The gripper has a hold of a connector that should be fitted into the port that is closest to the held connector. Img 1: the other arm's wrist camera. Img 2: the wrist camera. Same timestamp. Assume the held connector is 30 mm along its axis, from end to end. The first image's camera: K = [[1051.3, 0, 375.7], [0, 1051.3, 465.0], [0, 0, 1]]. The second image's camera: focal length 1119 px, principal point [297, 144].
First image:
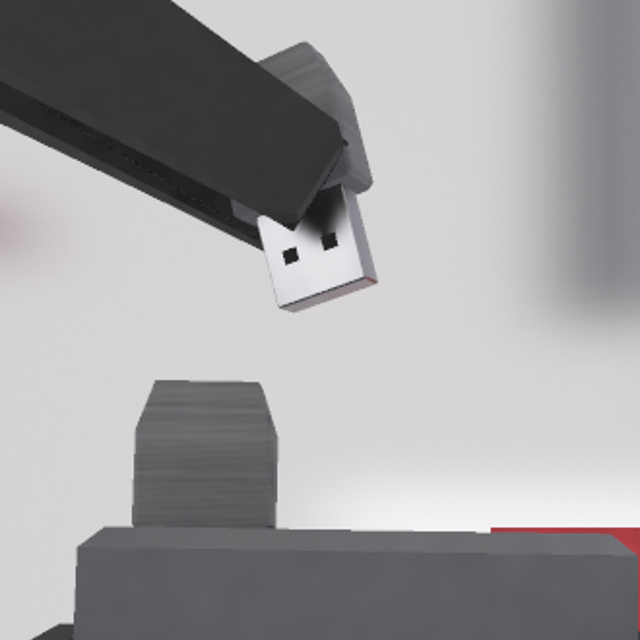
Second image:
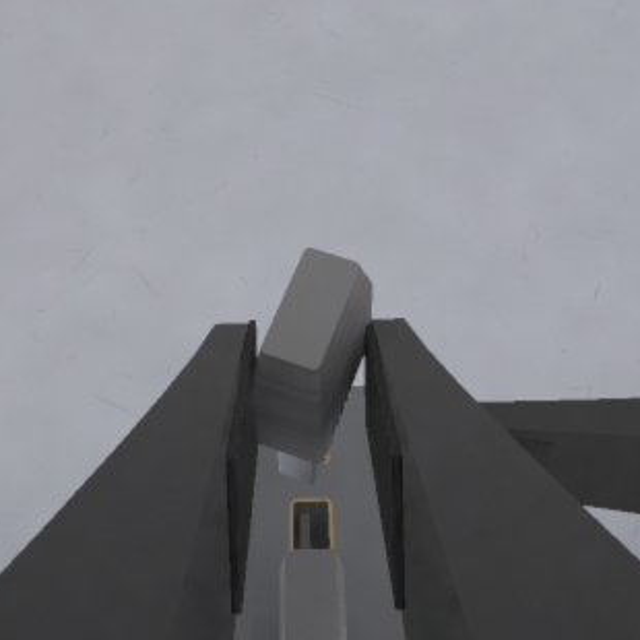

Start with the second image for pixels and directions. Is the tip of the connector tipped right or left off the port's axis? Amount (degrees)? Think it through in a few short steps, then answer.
Tip at [315, 433]
20 mm back along its center line: [312, 353]
If it were straight, that would be at [310, 312]
The difference has a component of 0.6 px right
At about 9.52 px/mm, that's 0.6 / 9.52 = 0.1 mm
Its rear end leans asin(0.1 / 20) = 0° that way
=> 0°

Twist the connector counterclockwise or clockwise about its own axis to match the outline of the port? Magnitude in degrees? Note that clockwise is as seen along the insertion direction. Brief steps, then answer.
Across its tip, its midline runs from [297, 427] to [333, 439]
Matched to the port, that would run from [295, 434] to [334, 433]
So it's rolled about 22° clockwise
=> 22° counterclockwise

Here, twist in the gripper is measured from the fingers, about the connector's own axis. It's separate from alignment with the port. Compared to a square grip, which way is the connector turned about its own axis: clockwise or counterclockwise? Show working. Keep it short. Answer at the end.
Across its tip, its midline runs from [297, 427] to [333, 439]
Square in the fingers, that would run from [295, 434] to [334, 433]
So it's rolled about 22° clockwise
=> Clockwise

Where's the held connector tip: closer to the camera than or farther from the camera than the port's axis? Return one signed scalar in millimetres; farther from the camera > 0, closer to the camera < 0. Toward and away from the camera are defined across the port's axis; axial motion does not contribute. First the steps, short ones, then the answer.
The second image: tip at [315, 433], port at [311, 540]
The first image: tip at [328, 296], port at [365, 533]
Let g be the gap along the axis, d the offset away from the second image's camera, and s the offset to the right in the second image
s ≈ 1.0 mm
In the second image it looks 11.8 mm out along the axis: 0.55 g + 0.83 d = 11.8
In the first image it looks 28.9 mm out along the axis: 1.0 g + 0.03 s = 28.9
Solving: g = 28.9 mm, d = -4.9 mm
=> -4.9

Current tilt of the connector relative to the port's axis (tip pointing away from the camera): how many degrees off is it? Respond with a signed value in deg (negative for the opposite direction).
15

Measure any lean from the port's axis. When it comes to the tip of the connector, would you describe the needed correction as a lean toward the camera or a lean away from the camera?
Toward
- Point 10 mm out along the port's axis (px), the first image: [366, 451]
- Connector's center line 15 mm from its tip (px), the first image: [299, 180]
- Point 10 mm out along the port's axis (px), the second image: [309, 496]
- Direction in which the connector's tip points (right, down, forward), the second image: [0.02, 0.62, 0.79]
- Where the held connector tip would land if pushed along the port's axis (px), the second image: [320, 573]
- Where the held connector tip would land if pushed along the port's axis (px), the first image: [323, 532]
